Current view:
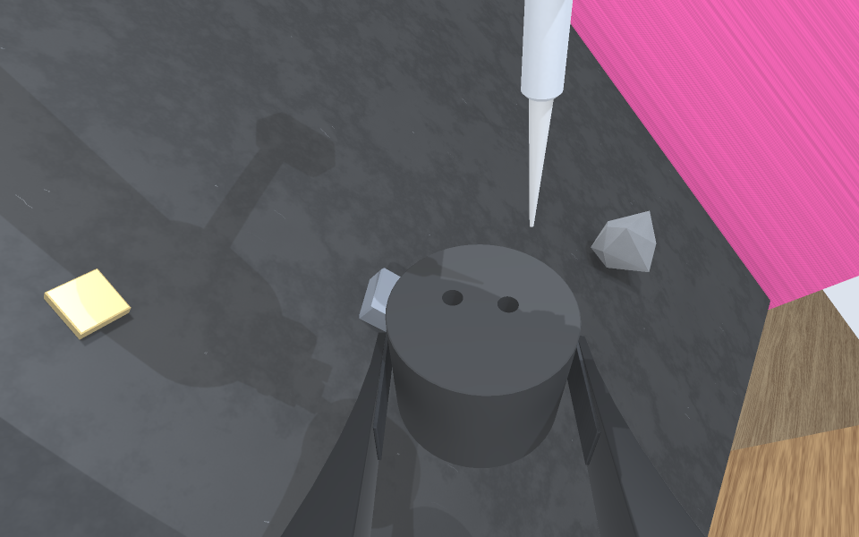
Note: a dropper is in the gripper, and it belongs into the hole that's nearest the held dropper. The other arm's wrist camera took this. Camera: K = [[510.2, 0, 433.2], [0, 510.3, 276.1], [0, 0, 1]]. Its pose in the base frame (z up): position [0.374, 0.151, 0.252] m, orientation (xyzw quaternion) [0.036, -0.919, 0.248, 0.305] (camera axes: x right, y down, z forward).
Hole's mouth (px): [508, 304]
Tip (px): [531, 225]
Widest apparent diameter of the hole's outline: 22 px
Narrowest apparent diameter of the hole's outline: 16 px
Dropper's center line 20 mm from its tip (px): [536, 155]
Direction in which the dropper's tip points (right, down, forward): [0.08, 0.69, 0.72]
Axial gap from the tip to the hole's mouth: 26.2 mm
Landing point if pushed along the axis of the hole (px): [521, 295]
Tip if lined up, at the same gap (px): [516, 234]
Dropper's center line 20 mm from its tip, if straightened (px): [541, 155]

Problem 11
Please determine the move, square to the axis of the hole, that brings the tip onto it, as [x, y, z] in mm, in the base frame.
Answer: [3.9, 2.7, -1.9]

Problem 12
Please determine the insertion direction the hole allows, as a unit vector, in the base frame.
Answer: [-0.56, 0.26, -0.78]

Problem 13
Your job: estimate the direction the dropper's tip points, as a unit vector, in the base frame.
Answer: [-0.60, 0.27, -0.75]

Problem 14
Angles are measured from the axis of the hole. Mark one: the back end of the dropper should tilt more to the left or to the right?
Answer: right

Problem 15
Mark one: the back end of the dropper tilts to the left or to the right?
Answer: left

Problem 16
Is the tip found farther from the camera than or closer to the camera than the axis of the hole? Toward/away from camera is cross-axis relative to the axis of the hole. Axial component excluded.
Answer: Farther
